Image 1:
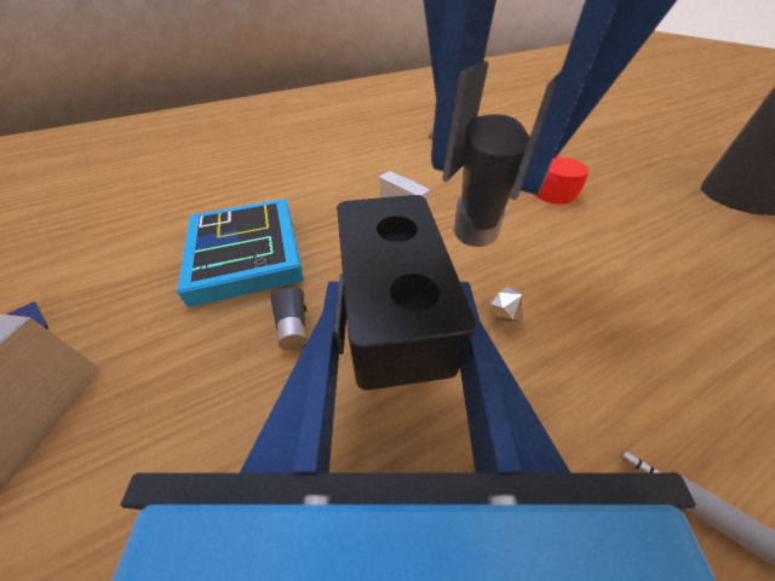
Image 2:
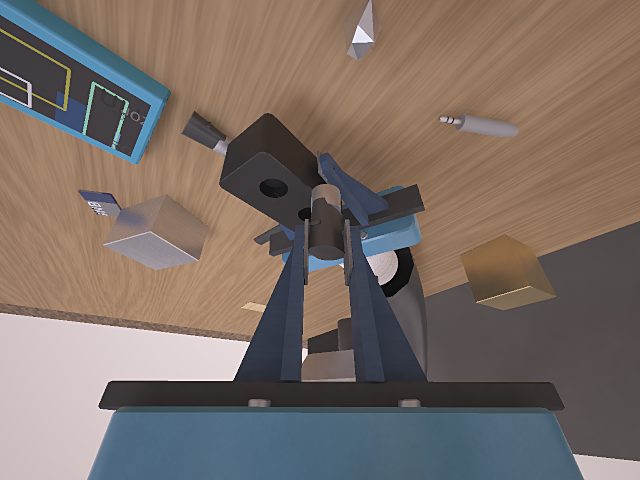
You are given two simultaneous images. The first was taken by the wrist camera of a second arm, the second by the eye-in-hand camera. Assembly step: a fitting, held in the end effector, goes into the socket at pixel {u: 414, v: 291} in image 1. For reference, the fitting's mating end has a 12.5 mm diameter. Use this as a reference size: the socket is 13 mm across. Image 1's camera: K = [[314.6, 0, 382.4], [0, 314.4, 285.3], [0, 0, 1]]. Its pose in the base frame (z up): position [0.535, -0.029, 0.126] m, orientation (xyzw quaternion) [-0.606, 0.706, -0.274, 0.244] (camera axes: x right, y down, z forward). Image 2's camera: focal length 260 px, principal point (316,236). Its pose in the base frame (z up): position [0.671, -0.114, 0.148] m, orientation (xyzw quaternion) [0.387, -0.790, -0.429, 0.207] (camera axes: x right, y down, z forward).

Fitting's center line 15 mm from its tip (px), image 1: (485,187)
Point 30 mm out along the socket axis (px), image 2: (310,267)
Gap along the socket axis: 5.6 mm
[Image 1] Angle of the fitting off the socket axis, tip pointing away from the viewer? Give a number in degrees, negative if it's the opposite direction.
6
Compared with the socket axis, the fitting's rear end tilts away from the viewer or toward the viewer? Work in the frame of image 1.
Toward
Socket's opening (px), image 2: (310,214)
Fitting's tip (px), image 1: (475,231)
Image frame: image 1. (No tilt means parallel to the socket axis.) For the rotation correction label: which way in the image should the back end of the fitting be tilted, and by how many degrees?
Right, 3°
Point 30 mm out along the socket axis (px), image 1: (425,190)
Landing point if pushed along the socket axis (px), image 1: (471,246)
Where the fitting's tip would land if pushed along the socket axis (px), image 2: (325,182)
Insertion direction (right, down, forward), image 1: [0.01, 0.65, 0.76]
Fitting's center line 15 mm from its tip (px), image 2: (326,222)
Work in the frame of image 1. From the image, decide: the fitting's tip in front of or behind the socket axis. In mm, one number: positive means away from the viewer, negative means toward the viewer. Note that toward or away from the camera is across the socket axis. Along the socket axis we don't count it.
21.7
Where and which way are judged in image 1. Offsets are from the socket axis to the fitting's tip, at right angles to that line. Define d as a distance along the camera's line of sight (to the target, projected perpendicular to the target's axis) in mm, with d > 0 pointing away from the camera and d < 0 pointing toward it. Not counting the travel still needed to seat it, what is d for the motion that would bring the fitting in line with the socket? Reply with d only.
-21.7
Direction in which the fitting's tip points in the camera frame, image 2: [0.00, -0.90, 0.43]
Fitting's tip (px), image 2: (325,192)
